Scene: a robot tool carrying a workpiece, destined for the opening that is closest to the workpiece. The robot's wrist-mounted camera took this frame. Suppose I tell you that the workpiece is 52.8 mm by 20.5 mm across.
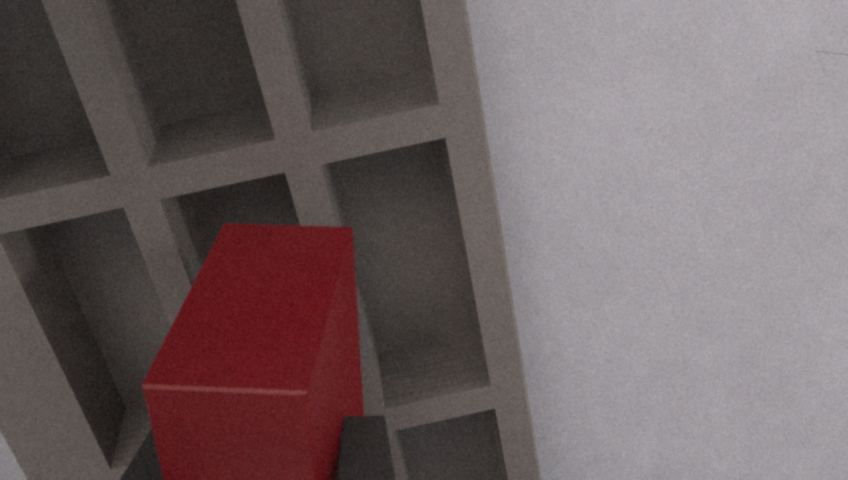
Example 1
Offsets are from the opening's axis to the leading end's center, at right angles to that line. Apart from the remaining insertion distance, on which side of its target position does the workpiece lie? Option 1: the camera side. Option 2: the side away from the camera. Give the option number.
2
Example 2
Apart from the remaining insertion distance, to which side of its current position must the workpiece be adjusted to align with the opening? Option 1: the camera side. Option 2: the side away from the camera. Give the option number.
1
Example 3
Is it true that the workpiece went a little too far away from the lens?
Yes
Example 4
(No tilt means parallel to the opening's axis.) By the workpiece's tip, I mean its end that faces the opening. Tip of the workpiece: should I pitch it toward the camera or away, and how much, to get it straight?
Away, 4°
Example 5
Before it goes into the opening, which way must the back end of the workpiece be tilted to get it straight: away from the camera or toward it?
The back end must be tilted 4° toward the camera.
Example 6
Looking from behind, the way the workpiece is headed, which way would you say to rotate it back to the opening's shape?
Counterclockwise.
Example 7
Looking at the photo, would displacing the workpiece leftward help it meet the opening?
Yes
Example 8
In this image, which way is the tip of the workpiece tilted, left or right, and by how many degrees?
Right, 11 degrees
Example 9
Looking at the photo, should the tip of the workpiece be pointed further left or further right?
It should be pointed further left.
